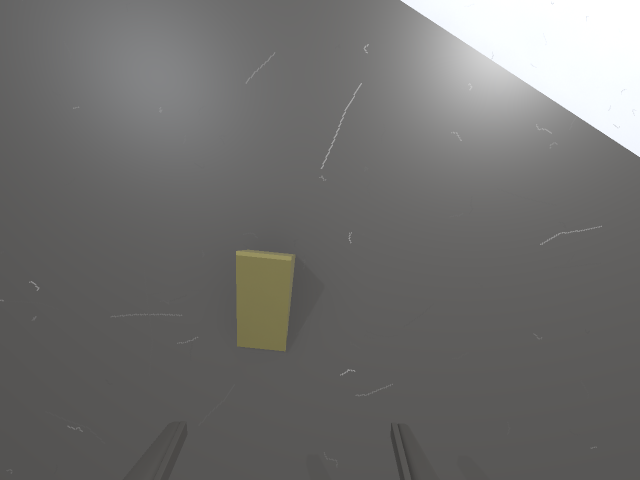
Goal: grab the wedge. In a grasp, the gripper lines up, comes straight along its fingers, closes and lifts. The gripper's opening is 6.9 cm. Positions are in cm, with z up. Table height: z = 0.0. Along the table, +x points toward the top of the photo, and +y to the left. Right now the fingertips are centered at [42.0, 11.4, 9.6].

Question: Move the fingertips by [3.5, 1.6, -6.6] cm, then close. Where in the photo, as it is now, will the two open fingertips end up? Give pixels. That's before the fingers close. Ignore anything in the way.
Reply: [193, 298] and [335, 299]

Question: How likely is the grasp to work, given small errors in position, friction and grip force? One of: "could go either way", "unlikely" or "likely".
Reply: unlikely

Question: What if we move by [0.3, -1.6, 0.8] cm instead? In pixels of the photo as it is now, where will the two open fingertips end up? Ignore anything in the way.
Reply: [228, 429] and [443, 431]
